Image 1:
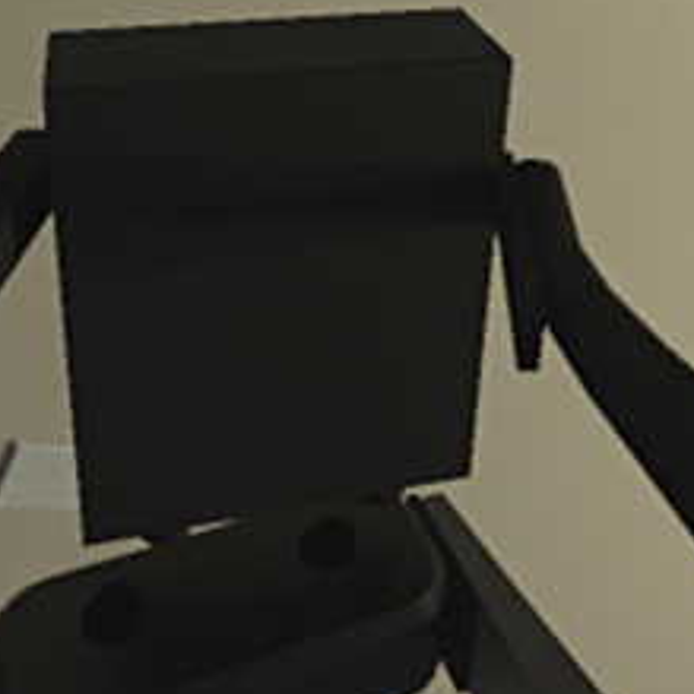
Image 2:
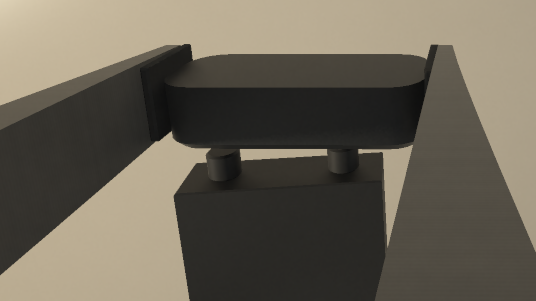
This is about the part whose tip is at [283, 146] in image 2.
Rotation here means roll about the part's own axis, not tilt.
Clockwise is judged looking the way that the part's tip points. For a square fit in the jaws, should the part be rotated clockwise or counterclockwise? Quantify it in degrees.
Clockwise, 18.1 degrees

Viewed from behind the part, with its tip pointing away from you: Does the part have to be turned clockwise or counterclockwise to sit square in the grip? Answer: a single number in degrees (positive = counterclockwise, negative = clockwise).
-18.1

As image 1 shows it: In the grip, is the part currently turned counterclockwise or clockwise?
Counterclockwise
